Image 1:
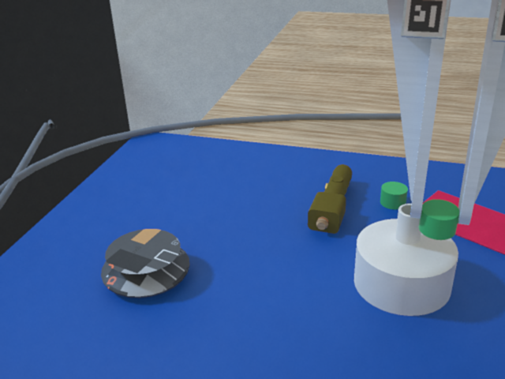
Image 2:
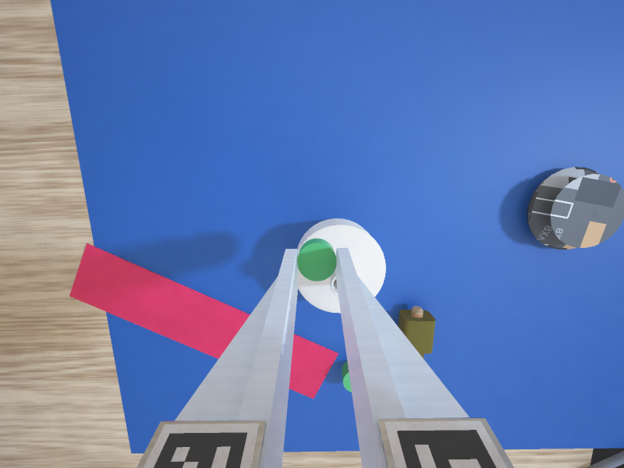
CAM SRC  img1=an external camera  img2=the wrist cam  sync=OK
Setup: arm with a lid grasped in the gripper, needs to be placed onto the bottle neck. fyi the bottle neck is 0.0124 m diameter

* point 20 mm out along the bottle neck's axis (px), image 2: (348, 303)
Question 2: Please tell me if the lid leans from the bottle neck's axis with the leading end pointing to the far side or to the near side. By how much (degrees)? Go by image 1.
2 degrees to the far side
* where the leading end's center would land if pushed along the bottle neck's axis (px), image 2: (316, 255)
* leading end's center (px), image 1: (437, 229)
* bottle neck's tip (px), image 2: (343, 285)
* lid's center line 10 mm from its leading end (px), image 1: (439, 212)
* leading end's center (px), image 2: (316, 255)
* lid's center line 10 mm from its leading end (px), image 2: (317, 261)
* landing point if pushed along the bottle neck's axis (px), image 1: (436, 230)
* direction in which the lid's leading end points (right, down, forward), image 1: [0.04, 0.84, 0.54]
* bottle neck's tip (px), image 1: (411, 210)
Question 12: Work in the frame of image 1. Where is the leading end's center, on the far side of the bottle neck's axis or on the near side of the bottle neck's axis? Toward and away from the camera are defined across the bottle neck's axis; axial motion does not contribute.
near side
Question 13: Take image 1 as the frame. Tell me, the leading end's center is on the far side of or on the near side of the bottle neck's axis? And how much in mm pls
14.6 mm to the near side
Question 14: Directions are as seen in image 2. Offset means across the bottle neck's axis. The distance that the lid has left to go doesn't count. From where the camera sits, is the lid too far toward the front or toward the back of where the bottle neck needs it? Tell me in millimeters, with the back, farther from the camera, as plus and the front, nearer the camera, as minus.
-16.8 mm
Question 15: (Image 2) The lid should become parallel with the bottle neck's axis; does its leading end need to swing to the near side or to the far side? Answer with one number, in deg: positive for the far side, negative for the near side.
-2
